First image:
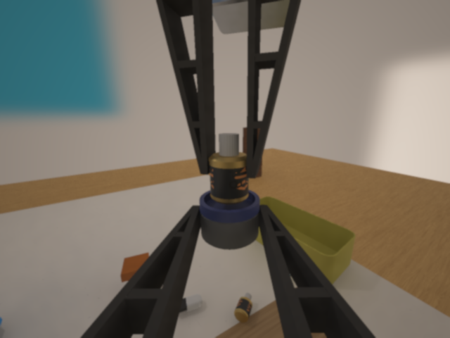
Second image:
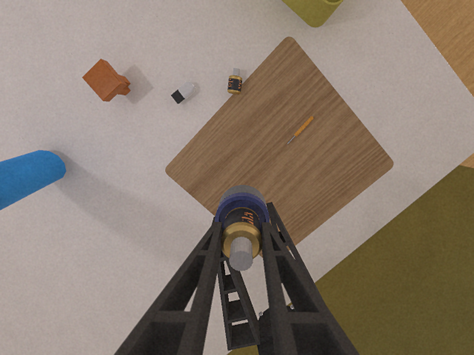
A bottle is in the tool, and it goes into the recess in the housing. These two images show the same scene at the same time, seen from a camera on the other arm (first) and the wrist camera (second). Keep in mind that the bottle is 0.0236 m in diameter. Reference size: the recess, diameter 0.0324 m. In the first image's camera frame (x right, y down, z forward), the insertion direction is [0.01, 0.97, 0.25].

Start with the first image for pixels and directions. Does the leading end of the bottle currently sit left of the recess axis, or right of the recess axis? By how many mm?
0.0 mm
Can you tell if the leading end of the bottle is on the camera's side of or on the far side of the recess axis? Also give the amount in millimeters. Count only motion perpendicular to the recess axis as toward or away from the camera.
0.0 mm
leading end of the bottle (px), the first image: [229, 197]
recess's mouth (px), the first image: [229, 197]
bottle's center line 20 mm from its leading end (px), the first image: [229, 166]
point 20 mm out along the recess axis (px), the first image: [229, 167]
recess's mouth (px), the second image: [242, 221]
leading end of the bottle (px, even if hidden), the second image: [242, 221]
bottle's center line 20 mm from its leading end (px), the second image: [241, 238]
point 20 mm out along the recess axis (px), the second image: [241, 238]
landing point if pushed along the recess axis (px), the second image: [242, 221]
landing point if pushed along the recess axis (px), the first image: [229, 197]
